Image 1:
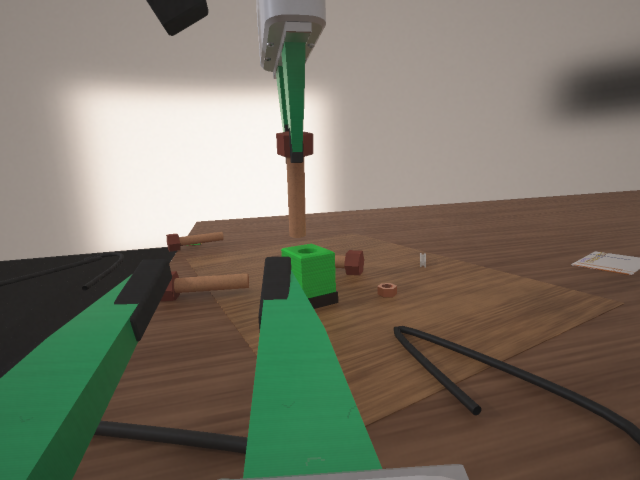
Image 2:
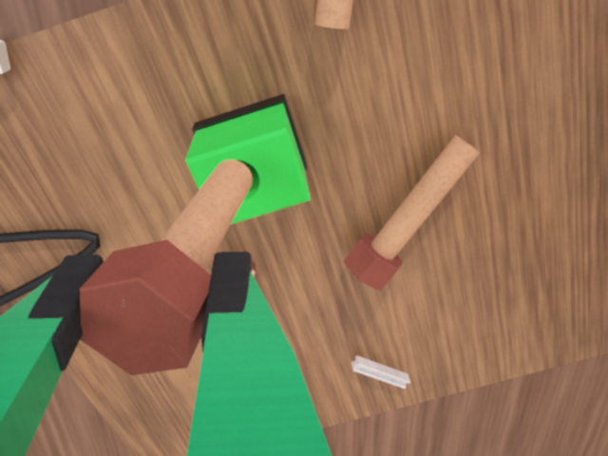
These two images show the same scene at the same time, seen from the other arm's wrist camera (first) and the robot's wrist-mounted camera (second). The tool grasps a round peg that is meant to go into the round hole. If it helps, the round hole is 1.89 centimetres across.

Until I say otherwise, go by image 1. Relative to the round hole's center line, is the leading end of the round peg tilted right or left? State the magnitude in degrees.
Left, 1°

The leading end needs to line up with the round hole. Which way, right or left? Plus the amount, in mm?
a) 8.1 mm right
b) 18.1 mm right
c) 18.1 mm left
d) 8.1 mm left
a

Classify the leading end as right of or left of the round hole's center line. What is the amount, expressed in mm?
Left, 8.1 mm

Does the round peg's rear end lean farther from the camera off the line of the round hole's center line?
No

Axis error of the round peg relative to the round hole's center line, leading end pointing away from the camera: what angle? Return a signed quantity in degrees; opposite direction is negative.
11

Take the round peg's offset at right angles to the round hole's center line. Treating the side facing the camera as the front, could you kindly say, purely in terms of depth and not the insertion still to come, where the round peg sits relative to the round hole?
In front of it

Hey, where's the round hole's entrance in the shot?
(307, 250)

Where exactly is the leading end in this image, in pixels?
(297, 234)

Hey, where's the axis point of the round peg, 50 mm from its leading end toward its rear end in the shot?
(296, 179)

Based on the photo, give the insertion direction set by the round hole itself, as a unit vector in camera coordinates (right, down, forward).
[0.04, 0.98, 0.21]

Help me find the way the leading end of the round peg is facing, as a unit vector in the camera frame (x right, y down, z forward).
[0.00, 0.92, 0.40]

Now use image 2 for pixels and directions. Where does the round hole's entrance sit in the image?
(236, 181)

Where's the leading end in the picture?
(233, 178)

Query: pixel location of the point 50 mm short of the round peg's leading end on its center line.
(189, 246)

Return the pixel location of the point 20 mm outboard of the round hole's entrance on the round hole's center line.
(234, 203)

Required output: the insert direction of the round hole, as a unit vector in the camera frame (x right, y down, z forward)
[-0.07, -0.49, 0.87]

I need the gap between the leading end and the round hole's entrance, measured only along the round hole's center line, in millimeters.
15.5 mm

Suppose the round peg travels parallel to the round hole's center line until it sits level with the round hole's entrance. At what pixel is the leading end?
(235, 162)

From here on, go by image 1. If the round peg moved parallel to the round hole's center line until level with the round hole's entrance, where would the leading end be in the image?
(298, 251)
